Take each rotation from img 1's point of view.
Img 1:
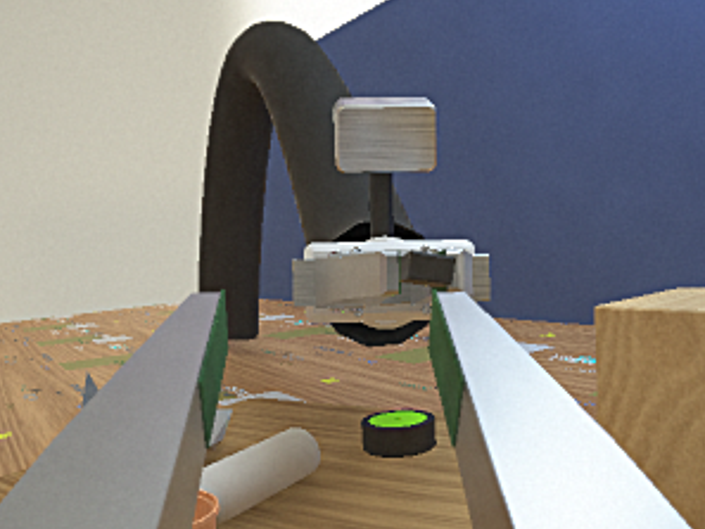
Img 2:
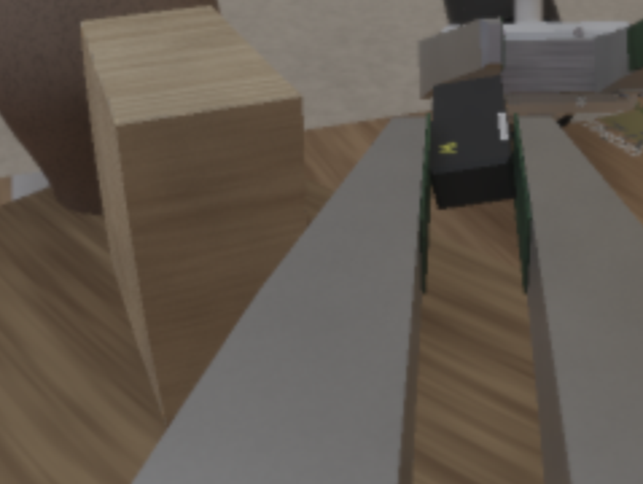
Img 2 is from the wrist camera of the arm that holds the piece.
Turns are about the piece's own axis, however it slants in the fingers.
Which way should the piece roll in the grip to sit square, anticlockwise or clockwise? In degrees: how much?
Anticlockwise, 9.8°
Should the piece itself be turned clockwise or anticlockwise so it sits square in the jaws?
Anticlockwise
